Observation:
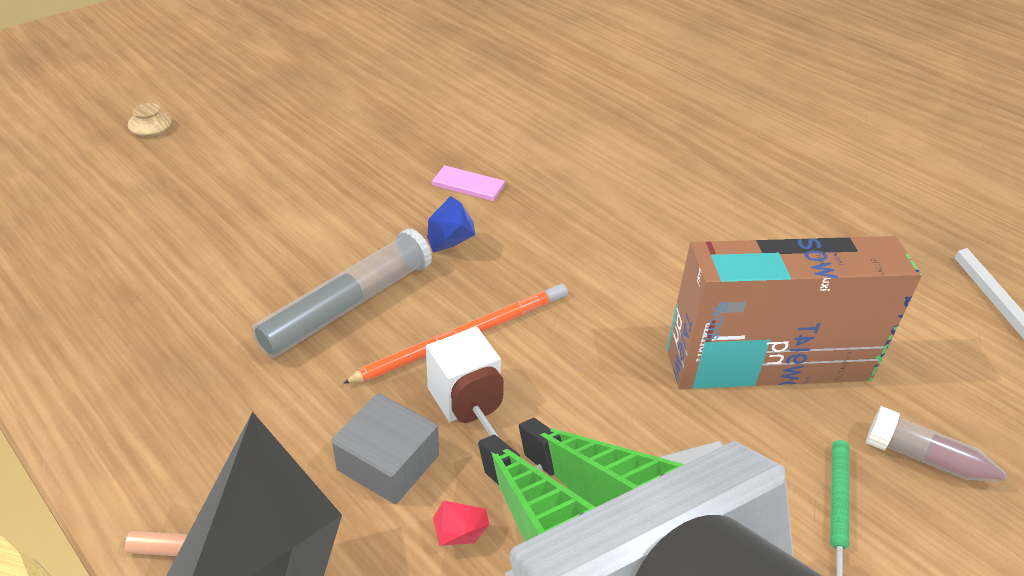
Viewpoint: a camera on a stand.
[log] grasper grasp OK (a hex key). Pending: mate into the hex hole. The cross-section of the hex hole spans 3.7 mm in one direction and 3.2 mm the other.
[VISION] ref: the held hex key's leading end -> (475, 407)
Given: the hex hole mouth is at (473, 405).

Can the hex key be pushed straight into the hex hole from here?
Yes. It's lined up and straight, so guide it straight in.
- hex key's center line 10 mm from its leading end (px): (485, 422)
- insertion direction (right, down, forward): [-0.49, -0.60, 0.63]
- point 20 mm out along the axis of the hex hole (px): (493, 435)
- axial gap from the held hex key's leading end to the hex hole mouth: 1.9 mm
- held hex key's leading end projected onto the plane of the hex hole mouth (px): (473, 405)
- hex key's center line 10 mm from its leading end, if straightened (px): (485, 422)
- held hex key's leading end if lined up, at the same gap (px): (475, 408)
